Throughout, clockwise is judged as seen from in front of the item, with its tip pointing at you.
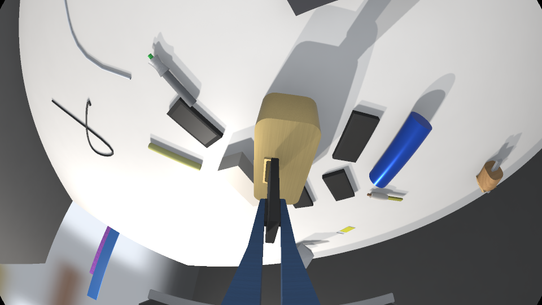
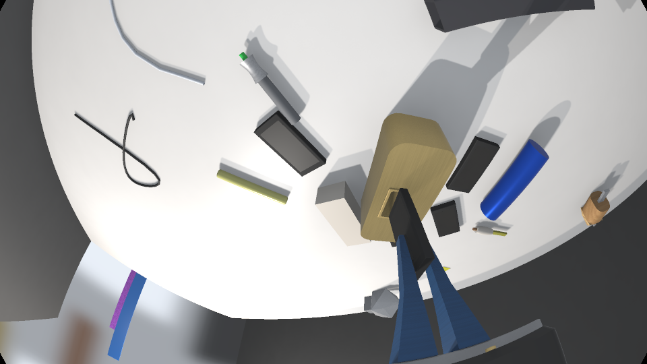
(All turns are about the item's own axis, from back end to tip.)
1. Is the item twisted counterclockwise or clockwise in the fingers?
Counterclockwise
